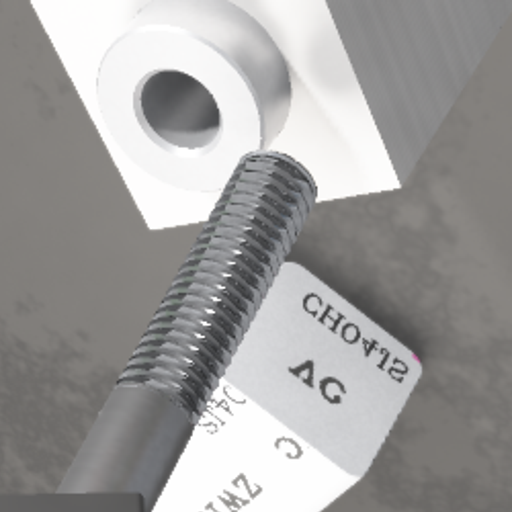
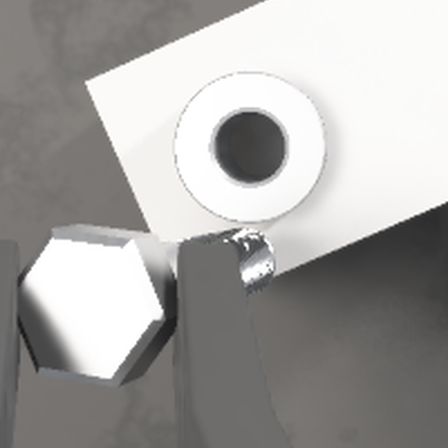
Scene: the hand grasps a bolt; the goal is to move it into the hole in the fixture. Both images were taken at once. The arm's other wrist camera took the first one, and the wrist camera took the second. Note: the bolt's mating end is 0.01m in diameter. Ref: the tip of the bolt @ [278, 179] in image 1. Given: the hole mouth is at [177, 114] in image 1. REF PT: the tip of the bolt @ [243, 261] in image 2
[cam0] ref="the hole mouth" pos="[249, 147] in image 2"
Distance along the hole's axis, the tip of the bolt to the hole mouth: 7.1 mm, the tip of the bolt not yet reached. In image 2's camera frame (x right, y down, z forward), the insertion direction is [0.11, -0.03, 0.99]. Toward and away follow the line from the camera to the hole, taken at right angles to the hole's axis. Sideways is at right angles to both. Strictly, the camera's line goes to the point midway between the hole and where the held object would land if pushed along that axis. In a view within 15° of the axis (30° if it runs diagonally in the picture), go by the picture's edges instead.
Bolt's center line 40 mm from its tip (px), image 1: [125, 463]
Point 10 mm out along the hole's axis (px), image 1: [139, 162]
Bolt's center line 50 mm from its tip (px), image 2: [129, 294]
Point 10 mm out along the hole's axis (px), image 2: [245, 148]
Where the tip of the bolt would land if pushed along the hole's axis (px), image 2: [246, 257]
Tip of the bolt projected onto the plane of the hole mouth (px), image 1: [303, 143]
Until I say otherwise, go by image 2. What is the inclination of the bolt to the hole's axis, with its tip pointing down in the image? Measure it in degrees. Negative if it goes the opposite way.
0
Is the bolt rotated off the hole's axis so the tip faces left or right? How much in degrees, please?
Right, 12°
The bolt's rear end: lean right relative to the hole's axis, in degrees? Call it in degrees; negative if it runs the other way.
-12
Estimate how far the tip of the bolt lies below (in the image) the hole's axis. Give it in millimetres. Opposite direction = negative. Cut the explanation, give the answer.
16.1
